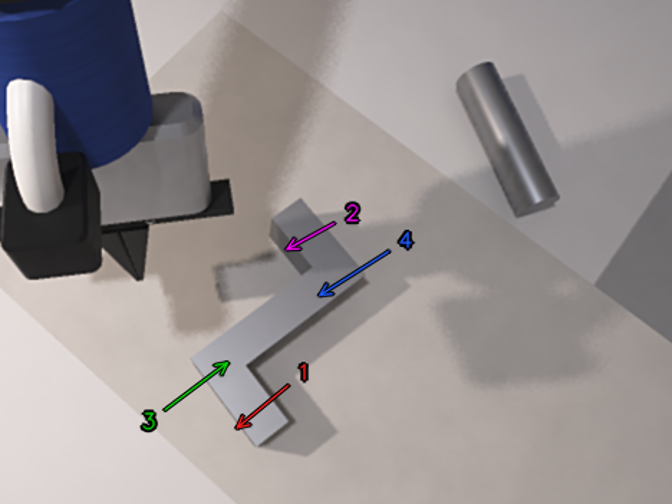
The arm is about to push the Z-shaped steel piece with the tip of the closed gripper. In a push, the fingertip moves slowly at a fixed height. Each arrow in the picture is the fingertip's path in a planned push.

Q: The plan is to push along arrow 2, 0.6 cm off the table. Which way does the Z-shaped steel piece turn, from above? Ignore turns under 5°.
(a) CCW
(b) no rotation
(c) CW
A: a
